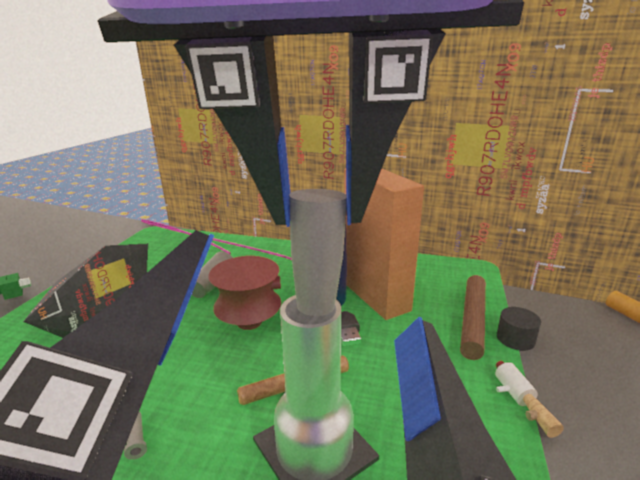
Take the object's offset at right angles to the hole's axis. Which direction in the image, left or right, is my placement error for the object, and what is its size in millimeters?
Right, 2.0 mm
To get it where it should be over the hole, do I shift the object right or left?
left
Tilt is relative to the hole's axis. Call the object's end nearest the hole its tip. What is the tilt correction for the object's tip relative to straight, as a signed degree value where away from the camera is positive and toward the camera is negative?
+6°
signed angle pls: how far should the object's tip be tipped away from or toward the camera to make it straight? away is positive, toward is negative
+6°
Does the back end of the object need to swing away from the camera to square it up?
No
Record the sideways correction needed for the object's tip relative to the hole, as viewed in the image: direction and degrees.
Right, 2°
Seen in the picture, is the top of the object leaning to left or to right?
right
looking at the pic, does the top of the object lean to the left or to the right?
right
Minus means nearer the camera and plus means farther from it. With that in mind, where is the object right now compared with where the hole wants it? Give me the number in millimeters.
-1.4 mm
